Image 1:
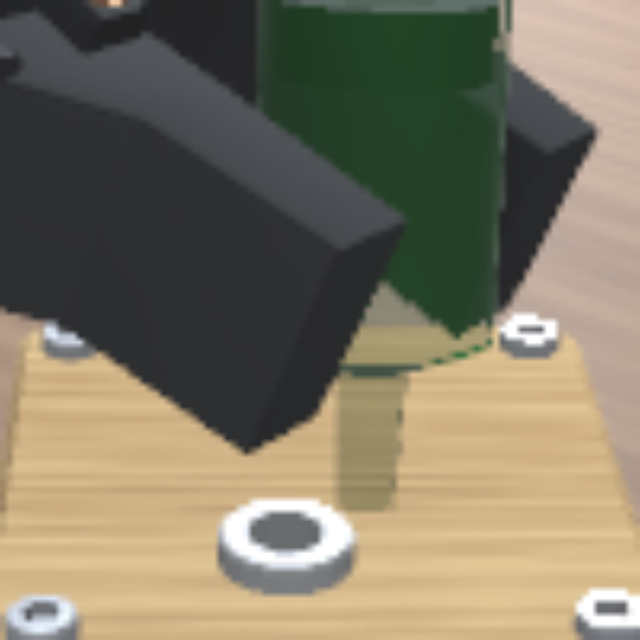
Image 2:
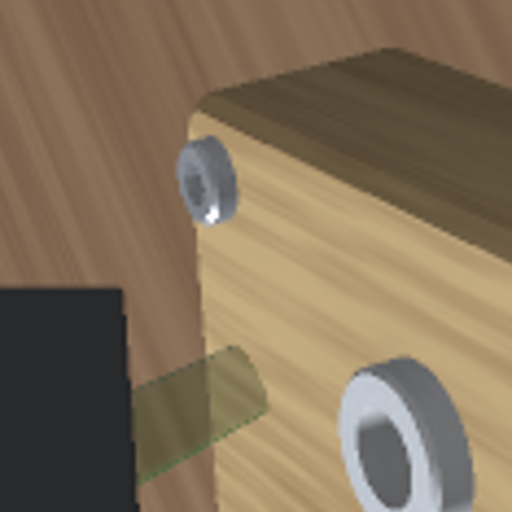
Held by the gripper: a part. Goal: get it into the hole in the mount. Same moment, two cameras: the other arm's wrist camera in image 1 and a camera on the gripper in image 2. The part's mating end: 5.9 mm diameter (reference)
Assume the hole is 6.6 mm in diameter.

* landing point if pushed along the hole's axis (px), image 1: (362, 562)
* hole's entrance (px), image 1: (286, 531)

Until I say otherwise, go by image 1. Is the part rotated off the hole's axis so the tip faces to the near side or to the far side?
near side

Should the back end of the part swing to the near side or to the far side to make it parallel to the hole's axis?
near side
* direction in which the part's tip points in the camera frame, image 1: [-0.03, 0.97, 0.25]
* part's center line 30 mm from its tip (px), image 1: (379, 144)
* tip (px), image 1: (365, 503)

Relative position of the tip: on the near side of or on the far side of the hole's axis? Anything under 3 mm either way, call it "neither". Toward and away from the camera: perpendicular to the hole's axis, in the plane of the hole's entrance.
near side

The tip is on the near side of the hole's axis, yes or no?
yes
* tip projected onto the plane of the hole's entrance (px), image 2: (330, 356)
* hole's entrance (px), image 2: (383, 459)
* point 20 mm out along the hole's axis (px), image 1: (290, 323)
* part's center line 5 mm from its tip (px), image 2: (179, 414)
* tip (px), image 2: (248, 379)

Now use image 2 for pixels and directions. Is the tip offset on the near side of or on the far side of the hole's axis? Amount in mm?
far side, 3 mm

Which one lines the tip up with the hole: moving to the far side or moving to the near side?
near side
